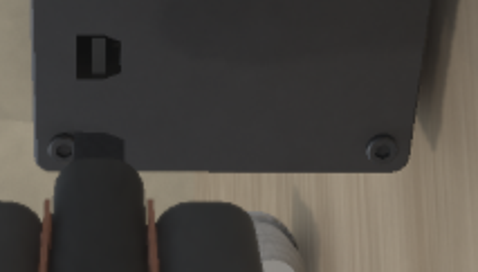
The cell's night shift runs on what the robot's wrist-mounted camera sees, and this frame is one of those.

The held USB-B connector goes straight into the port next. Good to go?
Yes. It's lined up and straight, so slide it straight in.

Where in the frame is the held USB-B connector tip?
(99,155)

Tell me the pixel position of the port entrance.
(98,57)

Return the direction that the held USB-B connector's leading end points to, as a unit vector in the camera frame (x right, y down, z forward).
[0.00, -0.53, 0.85]

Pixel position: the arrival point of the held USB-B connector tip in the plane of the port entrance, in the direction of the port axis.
(99,57)

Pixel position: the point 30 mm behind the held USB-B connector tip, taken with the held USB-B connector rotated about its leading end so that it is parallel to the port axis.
(99,266)
